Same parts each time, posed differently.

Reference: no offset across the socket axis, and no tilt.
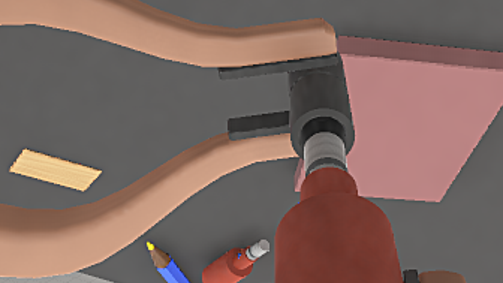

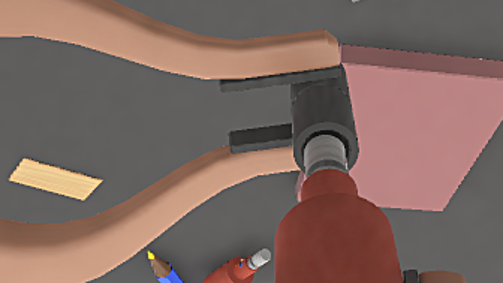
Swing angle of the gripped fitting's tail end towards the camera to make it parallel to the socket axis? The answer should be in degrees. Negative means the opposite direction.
0
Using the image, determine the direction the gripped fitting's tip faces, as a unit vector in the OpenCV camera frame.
[-0.05, -0.53, 0.85]
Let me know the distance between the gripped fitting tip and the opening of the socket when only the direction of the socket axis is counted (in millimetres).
0.2 mm

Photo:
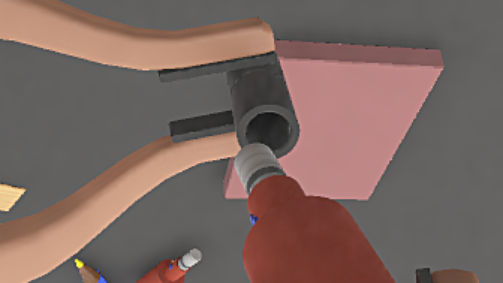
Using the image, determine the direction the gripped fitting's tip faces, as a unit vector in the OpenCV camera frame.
[-0.32, -0.49, 0.81]
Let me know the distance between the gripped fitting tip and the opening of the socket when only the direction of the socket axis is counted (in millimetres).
8.5 mm
